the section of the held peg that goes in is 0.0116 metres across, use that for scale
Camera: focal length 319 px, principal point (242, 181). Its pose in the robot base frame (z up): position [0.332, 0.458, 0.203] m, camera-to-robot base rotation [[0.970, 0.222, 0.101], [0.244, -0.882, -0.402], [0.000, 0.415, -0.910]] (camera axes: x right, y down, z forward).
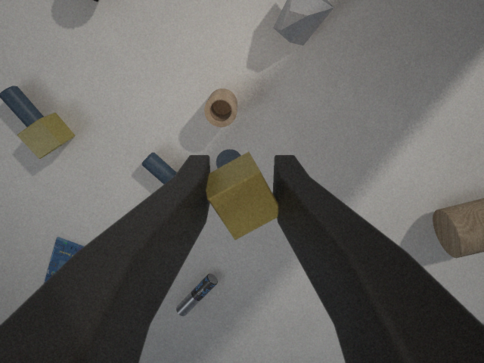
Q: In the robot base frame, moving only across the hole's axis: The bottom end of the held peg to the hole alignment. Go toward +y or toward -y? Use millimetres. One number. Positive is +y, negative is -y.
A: 8.8
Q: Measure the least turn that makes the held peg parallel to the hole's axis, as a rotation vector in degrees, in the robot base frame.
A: [2, -10, 0]
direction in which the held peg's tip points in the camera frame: [-0.18, -0.42, 0.89]
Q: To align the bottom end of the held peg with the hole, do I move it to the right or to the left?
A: left
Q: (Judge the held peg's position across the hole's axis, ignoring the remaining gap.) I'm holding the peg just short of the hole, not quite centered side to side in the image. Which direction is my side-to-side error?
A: Rightward.
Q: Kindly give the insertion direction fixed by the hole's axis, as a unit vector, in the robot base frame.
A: [0.00, 0.00, -1.00]
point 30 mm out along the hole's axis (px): (216, 124)
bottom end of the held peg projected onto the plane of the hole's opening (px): (232, 129)
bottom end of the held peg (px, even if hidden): (228, 161)
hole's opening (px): (220, 111)
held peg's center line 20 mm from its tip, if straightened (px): (227, 179)
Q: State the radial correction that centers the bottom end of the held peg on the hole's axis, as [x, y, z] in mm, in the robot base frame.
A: [-8.8, 8.8, 0.0]
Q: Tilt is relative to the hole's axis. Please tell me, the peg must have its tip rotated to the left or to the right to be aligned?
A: To the right.
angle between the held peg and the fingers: 10°
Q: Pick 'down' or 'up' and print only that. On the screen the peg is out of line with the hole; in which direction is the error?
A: down
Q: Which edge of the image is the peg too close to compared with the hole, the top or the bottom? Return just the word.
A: bottom
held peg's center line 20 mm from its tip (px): (236, 179)
